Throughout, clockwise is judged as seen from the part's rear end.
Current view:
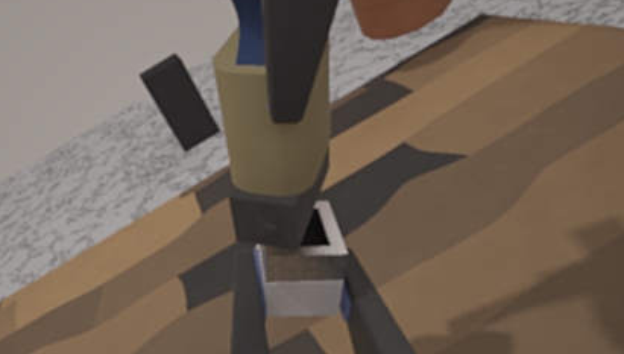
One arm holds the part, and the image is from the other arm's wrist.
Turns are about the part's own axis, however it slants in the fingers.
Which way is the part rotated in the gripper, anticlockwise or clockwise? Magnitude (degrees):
23° clockwise

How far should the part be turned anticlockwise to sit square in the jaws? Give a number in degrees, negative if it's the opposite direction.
23
